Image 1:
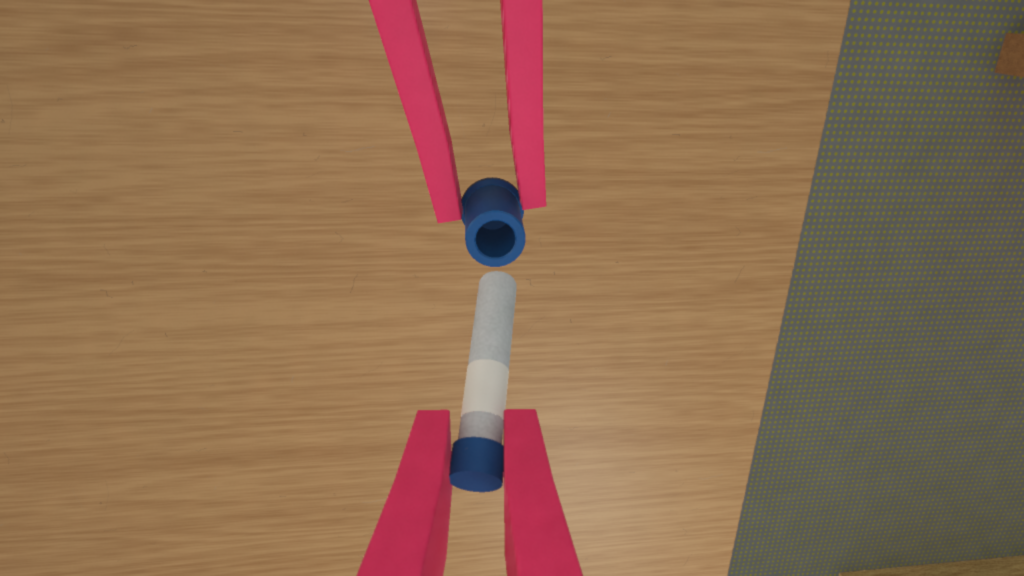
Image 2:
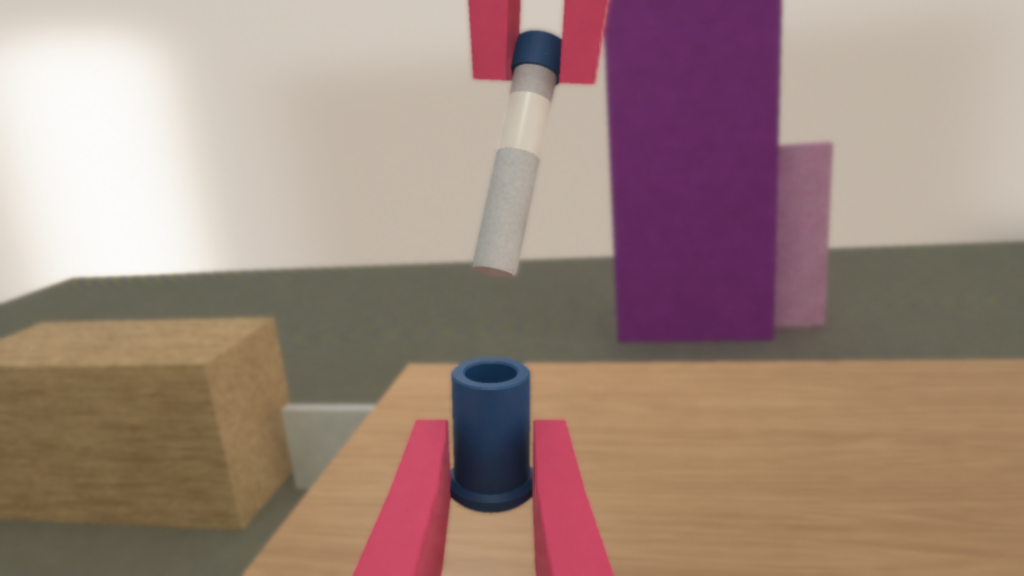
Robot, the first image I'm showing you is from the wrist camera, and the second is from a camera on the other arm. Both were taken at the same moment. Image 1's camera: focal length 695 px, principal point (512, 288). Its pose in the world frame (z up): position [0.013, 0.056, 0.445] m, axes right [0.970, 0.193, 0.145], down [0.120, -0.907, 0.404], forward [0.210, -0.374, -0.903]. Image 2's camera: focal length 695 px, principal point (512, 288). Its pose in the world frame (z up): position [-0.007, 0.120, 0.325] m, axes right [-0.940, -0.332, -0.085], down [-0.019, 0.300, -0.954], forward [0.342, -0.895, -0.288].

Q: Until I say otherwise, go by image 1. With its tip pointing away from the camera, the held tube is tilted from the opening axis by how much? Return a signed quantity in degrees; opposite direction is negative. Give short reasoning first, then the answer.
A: Tip at (498, 281)
50 mm back along its center line: (476, 472)
If it were straight, that would be at (510, 394)
The difference has a component of 94.0 px further from the camera
At about 4.15 px/mm, that's 94.0 / 4.15 = 22.7 mm
Its tail end leans asin(22.7 / 50) = 27° that way, so its tip points nearer to the camera
Answer: -27
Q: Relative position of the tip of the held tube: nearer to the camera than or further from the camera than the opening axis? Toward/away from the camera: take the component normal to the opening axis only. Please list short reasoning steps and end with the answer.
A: Image 1: tip at (498, 281), opening at (495, 239)
Image 2: tip at (493, 272), opening at (490, 371)
Let g be the gap along the axis, d the offset away from image 1's camera, and s the offset to the right in image 1
s ≈ -0.5 mm
In image 1 it looks 10.5 mm out along the axis: 0.36 g + 0.93 d = 10.5
In image 2 it looks 20.3 mm out along the axis: 0.92 g + 0.39 d + 0.03 s = 20.3
Solving: g = 20.7 mm, d = 3.3 mm
Answer: Further
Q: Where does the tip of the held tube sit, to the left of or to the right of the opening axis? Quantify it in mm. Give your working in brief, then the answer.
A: Tip at (498, 281), opening at (495, 239)
Gap along the axis ≈ 20.8 mm
Pushed straight in, it lands at (494, 250)
Its miss has a component of 1.8 px to the left
Scale that way ≈ 3.62 px/mm
Offset = 1.8 / 3.62 = 0.5 mm
Answer: Left, 0.5 mm
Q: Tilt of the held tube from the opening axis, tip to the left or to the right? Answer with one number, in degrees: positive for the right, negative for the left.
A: 10
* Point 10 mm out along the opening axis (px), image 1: (497, 253)
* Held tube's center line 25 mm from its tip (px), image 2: (517, 159)
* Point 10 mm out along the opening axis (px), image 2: (490, 326)
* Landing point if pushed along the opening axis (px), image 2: (494, 365)
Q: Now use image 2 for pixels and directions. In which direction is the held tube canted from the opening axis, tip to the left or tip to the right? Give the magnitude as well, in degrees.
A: Left, 12°
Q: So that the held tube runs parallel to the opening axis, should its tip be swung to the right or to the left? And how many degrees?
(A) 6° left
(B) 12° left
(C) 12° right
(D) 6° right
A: C
